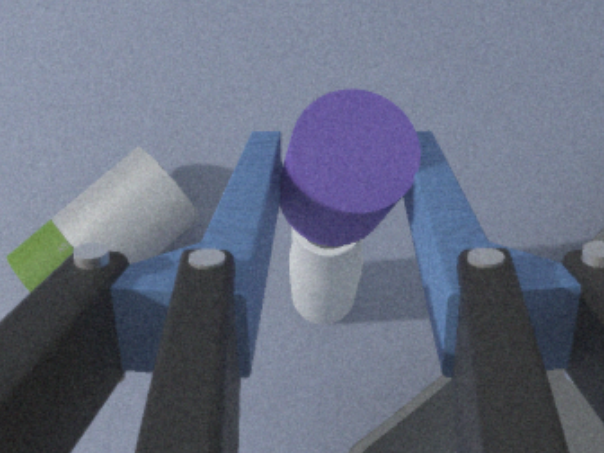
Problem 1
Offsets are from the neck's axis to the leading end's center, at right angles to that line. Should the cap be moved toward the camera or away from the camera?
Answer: away from the camera
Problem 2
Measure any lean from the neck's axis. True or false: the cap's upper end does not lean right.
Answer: false
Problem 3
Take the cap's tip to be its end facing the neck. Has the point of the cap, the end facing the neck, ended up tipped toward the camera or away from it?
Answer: Away from it
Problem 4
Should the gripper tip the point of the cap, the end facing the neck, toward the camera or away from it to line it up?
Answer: Toward the camera
